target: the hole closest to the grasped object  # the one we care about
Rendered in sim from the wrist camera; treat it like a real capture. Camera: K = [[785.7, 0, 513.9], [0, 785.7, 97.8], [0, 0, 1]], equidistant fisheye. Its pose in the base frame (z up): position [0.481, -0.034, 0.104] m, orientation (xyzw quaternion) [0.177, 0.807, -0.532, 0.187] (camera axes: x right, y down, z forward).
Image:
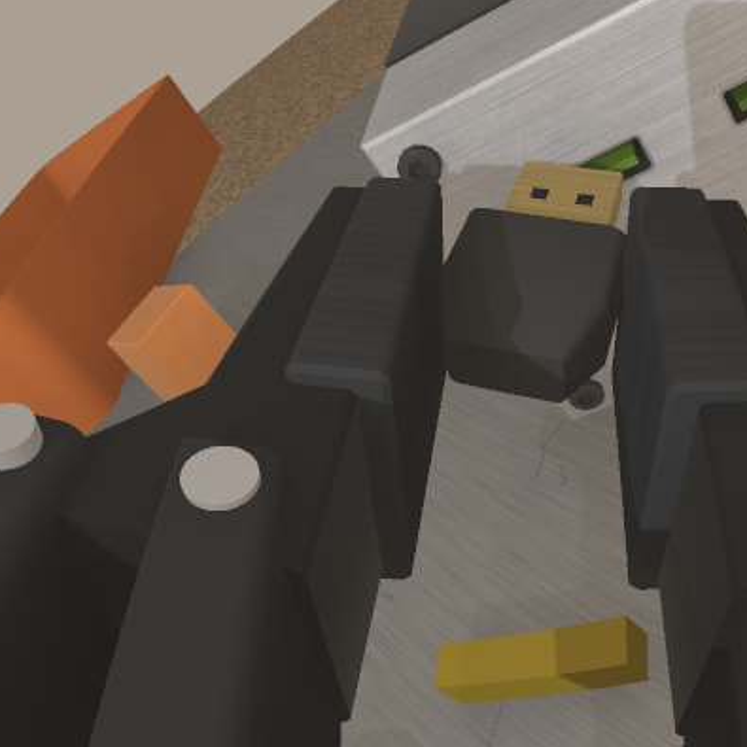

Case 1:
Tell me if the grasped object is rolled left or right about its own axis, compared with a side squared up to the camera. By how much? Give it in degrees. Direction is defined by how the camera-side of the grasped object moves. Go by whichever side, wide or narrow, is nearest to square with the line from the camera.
Left, 16°
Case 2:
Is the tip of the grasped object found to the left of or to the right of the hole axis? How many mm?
Left, 3 mm
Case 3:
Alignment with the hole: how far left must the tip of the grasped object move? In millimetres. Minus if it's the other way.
-3
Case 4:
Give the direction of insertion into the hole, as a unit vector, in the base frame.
[-0.09, -1.00, 0.00]
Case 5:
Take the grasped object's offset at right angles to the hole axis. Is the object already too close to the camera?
Yes
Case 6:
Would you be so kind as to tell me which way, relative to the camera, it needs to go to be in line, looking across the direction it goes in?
Away from the camera
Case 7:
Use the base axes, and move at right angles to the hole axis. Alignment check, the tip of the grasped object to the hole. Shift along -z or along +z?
-z
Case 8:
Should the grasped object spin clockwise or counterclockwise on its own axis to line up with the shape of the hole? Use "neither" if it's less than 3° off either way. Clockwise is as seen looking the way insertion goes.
Counterclockwise
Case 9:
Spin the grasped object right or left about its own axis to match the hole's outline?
Left
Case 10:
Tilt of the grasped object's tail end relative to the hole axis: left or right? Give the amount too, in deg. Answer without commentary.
Left, 19°
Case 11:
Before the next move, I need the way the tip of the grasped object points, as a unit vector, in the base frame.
[-0.42, -0.91, 0.01]
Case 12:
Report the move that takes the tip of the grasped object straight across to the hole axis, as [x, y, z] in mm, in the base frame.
[-2.7, 0.2, -2.4]
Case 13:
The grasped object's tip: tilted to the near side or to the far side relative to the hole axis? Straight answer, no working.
Near side
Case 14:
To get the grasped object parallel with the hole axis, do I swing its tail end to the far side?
No
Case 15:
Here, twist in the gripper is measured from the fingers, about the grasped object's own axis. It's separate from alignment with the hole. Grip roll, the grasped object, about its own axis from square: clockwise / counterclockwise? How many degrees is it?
Counterclockwise, 5°
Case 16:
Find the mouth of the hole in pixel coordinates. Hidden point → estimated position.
[600, 173]
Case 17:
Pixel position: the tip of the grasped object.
[574, 180]
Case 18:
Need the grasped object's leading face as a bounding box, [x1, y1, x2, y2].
[524, 159, 623, 200]
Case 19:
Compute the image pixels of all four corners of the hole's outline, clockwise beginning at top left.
[547, 180], [636, 136], [653, 166], [565, 208]
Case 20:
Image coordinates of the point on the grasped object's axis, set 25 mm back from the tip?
[515, 339]
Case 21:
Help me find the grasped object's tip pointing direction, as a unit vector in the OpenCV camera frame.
[0.28, -0.55, 0.78]
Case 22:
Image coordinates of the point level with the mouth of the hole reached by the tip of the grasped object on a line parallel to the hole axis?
[572, 168]
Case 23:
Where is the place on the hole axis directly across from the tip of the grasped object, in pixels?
[602, 184]
